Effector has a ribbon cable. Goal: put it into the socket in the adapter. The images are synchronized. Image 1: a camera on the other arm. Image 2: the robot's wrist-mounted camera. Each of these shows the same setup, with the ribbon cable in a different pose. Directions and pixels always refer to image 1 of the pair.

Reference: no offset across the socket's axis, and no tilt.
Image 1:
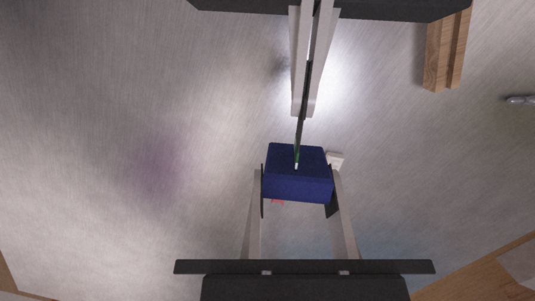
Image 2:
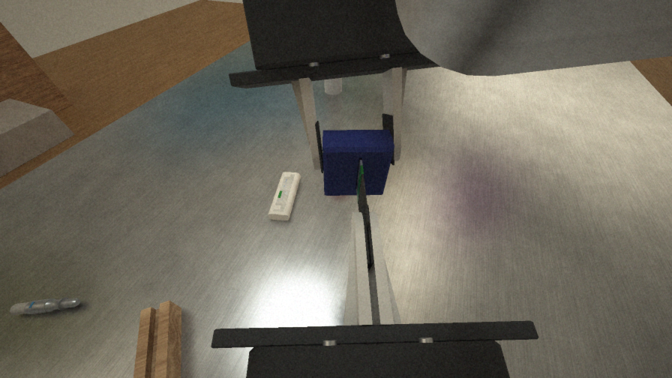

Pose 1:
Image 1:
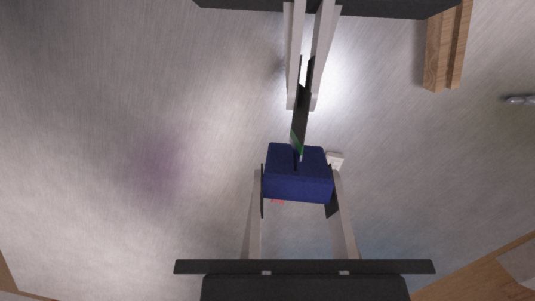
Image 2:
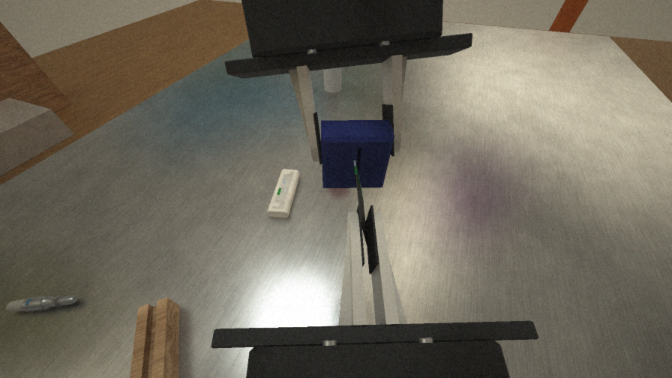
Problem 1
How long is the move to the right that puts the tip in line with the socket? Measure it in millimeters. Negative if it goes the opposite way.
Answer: 1
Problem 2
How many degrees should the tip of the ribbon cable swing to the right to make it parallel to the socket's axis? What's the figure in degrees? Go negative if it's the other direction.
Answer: 0
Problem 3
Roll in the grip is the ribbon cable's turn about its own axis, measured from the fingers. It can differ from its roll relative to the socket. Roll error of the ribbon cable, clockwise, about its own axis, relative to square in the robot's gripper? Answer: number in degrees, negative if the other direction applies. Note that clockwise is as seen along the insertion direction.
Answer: -13
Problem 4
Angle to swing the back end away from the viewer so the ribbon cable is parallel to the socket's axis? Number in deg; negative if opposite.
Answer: 0
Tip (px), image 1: (294, 150)
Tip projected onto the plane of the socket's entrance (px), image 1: (294, 154)
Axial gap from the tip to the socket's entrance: 3 mm

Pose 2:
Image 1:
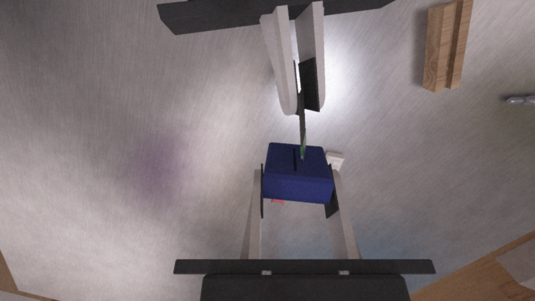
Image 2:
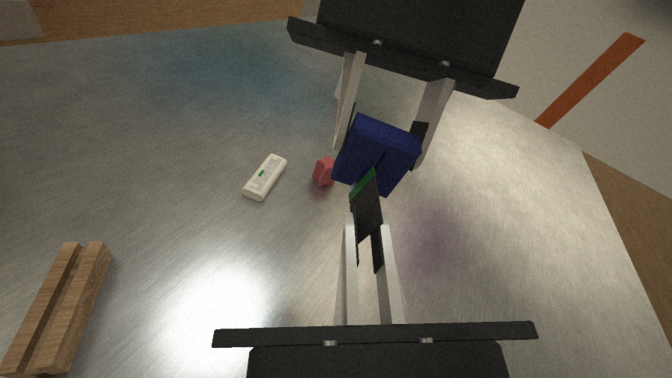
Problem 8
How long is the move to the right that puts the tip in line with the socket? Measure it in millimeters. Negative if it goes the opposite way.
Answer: -5
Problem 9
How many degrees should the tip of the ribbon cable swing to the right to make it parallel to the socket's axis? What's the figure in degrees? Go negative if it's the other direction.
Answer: -10
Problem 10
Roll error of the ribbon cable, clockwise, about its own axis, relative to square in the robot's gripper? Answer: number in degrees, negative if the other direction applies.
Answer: 27
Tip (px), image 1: (303, 151)
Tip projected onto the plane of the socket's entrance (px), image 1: (303, 153)
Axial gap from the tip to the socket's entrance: 1 mm
